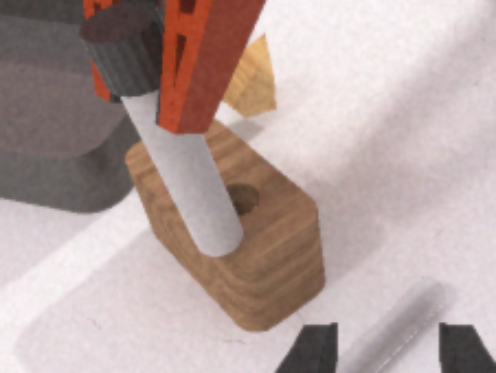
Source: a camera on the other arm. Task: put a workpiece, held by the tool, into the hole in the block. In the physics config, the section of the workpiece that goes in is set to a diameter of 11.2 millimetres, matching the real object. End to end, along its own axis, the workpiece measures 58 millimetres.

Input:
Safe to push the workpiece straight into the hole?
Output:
Not yet. Tilt the workpiece's upper end 7° to the right and 3° nearer to the camera, pivoting on its tip. Move the workpiece 5.7 mm to the right and 14.1 mm further from the camera. Then push it straight in.
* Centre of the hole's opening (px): x=234, y=196
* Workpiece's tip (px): x=221, y=240
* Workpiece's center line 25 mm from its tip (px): x=184, y=161
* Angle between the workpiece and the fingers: 34°
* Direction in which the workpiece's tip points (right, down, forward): [0.13, 0.69, 0.71]
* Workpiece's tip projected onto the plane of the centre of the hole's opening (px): x=222, y=242
